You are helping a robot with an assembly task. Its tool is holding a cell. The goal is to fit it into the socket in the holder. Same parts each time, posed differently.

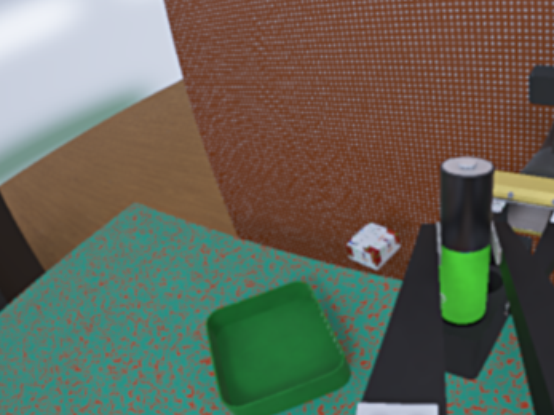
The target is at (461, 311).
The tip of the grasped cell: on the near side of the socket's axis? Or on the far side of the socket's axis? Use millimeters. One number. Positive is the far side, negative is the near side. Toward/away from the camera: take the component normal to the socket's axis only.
0.0

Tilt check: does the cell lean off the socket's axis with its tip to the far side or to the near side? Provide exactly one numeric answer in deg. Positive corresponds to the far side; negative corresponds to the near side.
0

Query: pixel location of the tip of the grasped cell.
(461, 308)

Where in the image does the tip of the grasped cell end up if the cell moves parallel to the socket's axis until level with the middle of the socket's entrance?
(461, 311)

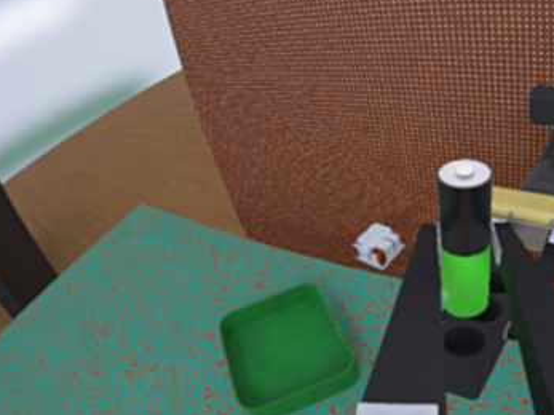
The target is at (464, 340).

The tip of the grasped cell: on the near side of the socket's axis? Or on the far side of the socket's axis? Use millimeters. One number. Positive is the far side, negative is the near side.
-0.2

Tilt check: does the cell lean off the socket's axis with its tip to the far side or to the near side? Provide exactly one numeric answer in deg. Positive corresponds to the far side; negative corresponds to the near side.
6

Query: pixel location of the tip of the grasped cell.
(465, 300)

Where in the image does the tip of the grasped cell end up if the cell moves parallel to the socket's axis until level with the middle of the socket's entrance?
(463, 341)

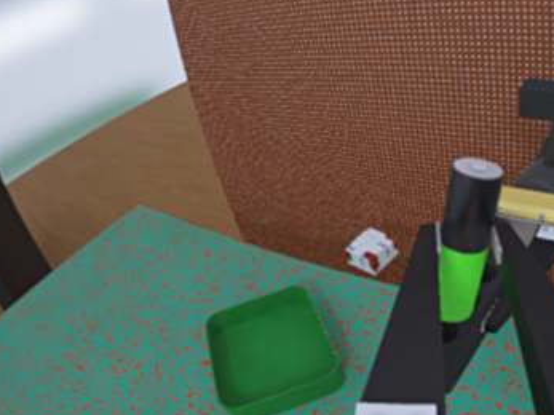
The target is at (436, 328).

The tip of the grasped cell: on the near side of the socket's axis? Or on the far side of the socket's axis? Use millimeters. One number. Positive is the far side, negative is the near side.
1.7

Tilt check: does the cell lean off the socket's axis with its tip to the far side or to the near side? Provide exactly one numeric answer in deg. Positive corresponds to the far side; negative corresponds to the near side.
2

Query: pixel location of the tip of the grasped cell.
(449, 306)

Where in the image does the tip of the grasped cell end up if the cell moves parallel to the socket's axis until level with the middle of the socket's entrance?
(448, 326)

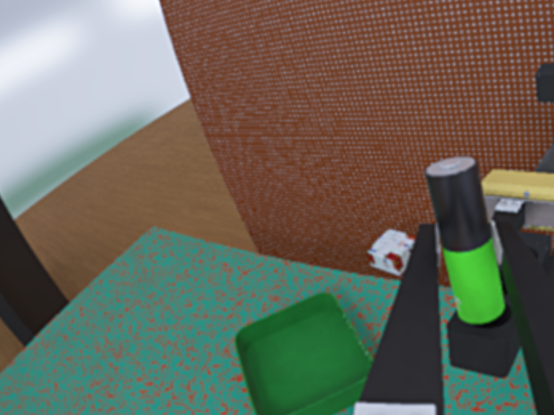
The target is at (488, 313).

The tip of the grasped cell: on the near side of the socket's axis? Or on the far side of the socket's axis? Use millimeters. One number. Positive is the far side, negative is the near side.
-6.5

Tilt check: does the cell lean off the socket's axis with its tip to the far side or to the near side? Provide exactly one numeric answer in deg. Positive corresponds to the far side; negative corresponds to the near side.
-2

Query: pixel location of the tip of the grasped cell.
(481, 309)

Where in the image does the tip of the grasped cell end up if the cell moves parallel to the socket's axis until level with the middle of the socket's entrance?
(481, 322)

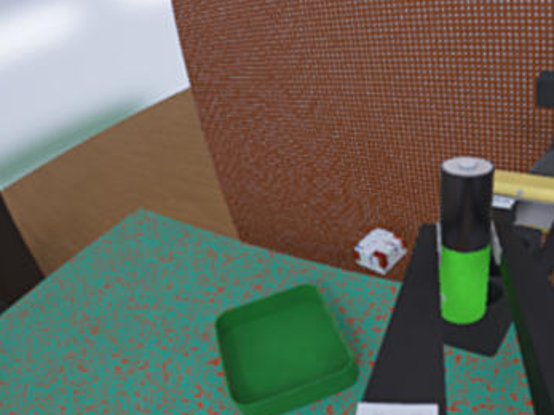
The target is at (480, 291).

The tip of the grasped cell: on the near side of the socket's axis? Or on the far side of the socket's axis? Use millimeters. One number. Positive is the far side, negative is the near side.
-16.0

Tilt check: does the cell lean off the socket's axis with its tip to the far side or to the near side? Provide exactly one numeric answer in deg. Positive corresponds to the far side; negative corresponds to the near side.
2

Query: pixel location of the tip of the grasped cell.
(461, 308)

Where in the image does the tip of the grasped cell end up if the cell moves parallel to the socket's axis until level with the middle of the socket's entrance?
(461, 311)

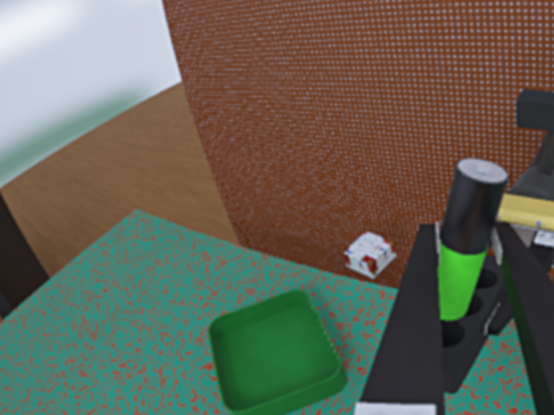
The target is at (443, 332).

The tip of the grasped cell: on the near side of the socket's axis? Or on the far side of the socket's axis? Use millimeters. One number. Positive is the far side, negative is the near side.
-6.5

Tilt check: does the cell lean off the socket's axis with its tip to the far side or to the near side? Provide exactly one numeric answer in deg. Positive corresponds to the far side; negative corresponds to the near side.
4

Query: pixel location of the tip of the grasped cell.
(444, 304)

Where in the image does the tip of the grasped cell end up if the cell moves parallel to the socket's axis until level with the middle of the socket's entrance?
(443, 341)

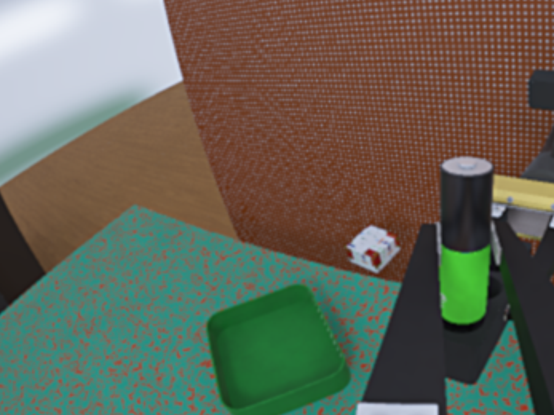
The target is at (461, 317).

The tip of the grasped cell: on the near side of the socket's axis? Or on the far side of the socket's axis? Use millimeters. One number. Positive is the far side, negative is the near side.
0.2

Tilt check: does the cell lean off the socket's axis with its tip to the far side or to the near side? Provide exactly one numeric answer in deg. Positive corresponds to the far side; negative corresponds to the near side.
0

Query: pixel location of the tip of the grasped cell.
(462, 309)

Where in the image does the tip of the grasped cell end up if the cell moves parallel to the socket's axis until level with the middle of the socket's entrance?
(461, 317)

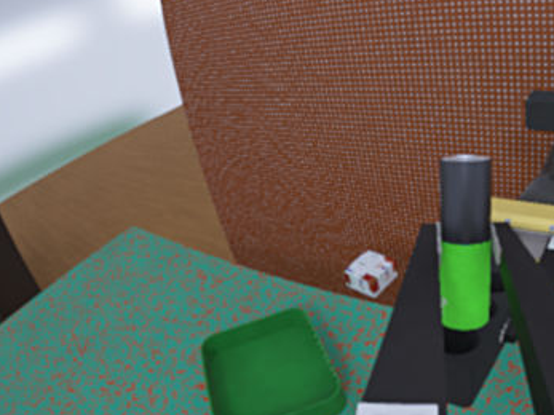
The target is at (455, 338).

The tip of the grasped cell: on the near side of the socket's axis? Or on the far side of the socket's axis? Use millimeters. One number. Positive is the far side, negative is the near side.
-0.4

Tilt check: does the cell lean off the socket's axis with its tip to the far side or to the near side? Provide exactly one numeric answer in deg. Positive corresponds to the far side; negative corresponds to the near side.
-11

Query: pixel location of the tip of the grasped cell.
(464, 319)

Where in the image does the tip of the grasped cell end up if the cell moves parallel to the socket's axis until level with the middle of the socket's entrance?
(463, 339)
